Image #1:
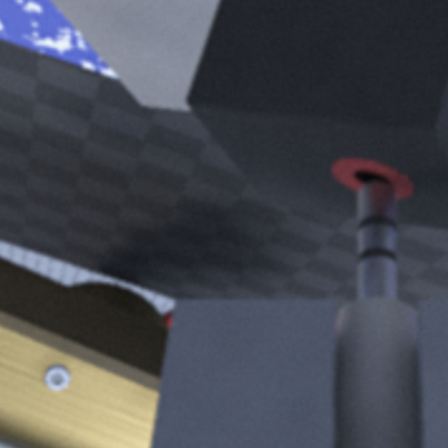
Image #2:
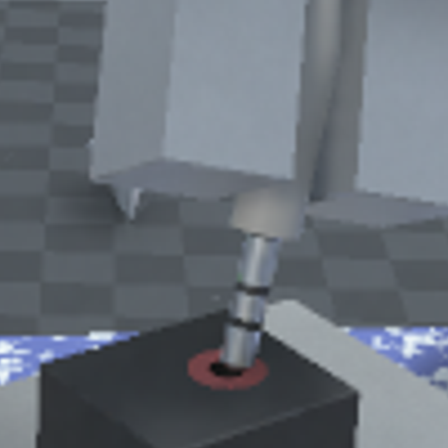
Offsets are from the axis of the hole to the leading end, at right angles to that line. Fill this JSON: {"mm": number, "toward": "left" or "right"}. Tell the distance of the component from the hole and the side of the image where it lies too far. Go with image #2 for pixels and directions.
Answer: {"mm": 0.9, "toward": "right"}

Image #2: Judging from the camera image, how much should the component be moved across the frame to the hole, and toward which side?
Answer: 0.9 mm toward the left

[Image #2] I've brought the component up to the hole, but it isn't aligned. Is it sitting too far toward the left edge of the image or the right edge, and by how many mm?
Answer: The right edge, 0.9 mm

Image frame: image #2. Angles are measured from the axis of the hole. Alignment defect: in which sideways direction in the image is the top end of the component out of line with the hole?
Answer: Right

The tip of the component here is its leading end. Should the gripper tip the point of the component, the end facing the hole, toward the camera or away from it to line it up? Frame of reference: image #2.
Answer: Away from it
